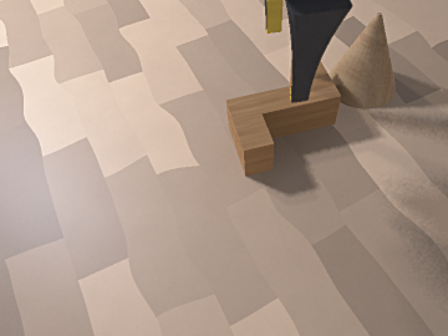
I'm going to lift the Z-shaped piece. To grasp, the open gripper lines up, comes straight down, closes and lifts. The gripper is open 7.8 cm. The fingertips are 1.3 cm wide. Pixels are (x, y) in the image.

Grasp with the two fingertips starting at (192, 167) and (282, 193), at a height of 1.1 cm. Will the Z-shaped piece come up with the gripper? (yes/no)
no
